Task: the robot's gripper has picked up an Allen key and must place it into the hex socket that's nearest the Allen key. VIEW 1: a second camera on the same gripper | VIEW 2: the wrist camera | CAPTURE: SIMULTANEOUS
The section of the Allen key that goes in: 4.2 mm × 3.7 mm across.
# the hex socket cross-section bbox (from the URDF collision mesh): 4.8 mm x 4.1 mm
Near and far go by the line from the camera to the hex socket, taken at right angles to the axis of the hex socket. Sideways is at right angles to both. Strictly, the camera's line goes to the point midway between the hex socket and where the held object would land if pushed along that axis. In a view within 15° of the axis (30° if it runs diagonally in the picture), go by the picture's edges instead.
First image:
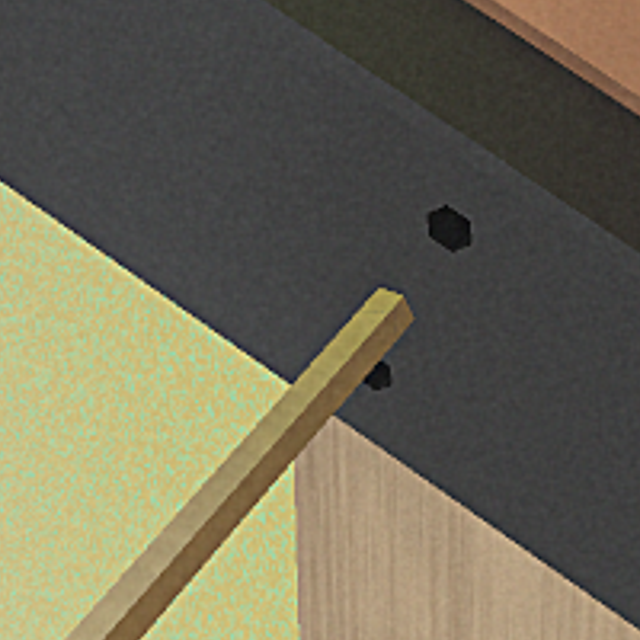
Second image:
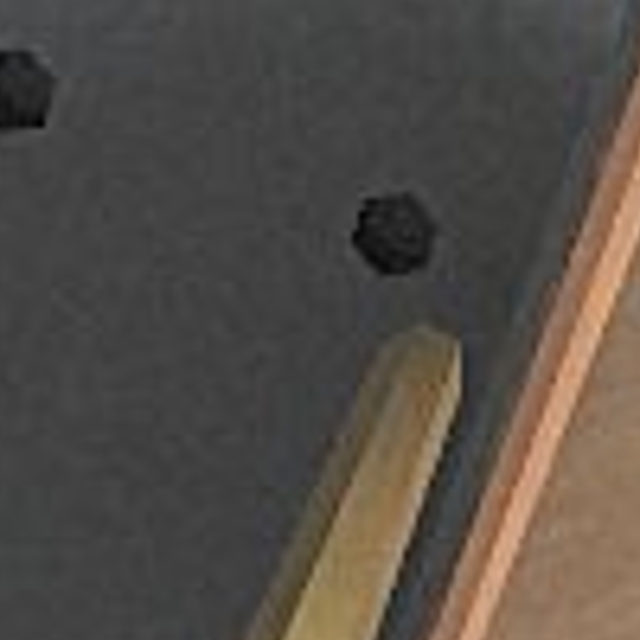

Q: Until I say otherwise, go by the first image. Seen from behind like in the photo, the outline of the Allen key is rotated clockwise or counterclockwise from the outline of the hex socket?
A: counterclockwise
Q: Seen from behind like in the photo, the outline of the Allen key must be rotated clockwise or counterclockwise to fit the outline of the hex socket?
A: clockwise
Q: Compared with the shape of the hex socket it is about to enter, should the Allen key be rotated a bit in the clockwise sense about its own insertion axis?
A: Yes
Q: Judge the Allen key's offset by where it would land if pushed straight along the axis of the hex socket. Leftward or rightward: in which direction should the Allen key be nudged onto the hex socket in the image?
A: Leftward
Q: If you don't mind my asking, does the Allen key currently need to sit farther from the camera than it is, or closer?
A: farther
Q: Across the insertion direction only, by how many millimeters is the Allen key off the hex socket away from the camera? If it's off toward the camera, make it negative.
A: -5 mm
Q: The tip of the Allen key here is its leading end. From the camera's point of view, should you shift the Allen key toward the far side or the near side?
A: The far side
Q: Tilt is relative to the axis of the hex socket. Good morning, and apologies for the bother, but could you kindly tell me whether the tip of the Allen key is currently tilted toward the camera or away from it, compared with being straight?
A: Away
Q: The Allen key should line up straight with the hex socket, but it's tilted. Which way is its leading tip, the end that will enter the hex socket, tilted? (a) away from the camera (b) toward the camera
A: a
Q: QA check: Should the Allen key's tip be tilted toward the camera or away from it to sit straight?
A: The tip should be tilted 3.5° toward the camera.
